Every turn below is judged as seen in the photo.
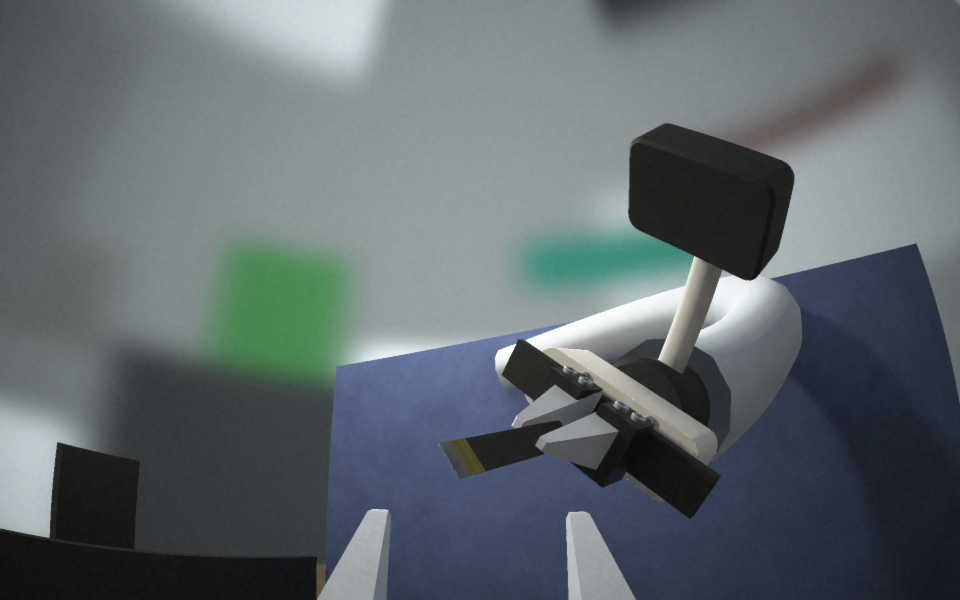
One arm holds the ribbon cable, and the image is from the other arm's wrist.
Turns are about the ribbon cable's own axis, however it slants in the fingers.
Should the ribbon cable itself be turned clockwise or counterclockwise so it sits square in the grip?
Counterclockwise

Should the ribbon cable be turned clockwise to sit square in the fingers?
No

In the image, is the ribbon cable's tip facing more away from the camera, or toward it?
Toward
